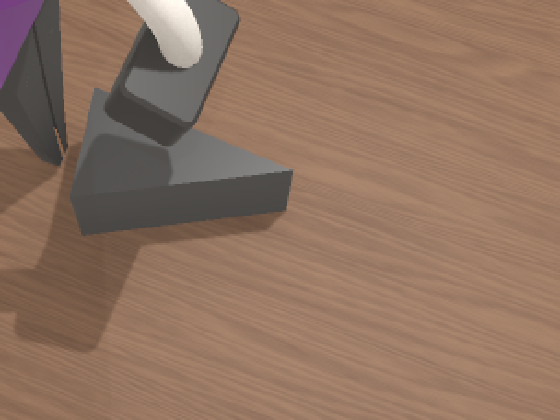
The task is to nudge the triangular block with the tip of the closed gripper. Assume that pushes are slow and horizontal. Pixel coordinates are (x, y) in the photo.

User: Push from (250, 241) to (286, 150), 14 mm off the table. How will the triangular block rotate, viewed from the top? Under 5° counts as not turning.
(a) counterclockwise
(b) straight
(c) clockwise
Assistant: a
